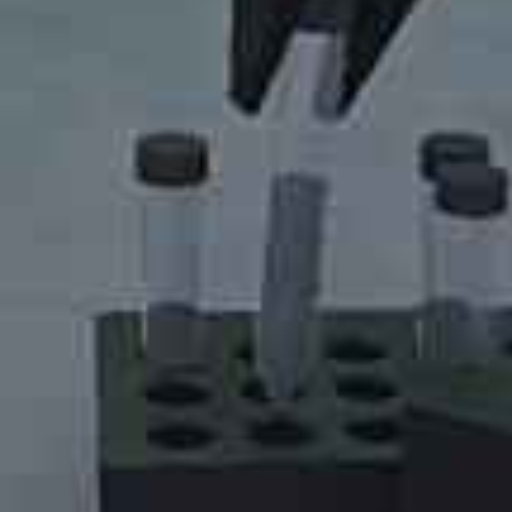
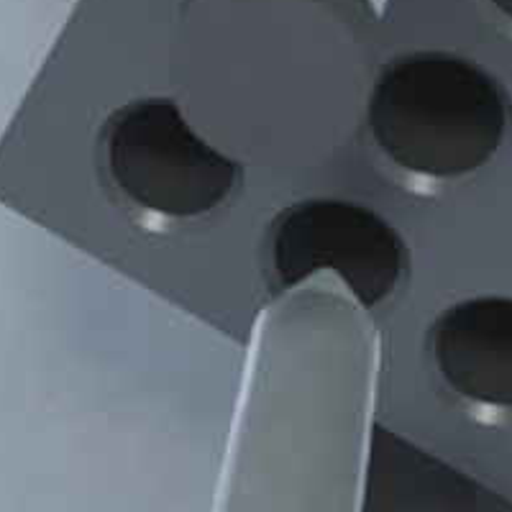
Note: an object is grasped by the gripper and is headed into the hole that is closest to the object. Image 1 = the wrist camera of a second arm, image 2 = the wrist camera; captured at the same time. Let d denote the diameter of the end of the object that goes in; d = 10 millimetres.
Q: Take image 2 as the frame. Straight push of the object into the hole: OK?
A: Not yet. Tilt the object's rear end 4° left, pivoting on its leading end. Move the object 0.8 mm away from the camera. Then guide it straight in.
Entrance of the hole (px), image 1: (281,429)
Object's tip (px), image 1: (279,405)
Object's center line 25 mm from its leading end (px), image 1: (292,255)
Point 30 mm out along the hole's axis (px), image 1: (285,252)
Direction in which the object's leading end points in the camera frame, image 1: [-0.11, 0.92, 0.37]
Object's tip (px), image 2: (326,281)
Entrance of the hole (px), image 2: (334,264)
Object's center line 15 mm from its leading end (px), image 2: (308,389)
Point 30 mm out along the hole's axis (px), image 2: (264,486)
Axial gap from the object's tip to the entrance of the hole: 3.9 mm
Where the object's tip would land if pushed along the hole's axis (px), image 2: (334,256)
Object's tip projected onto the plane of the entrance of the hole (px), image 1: (279,427)
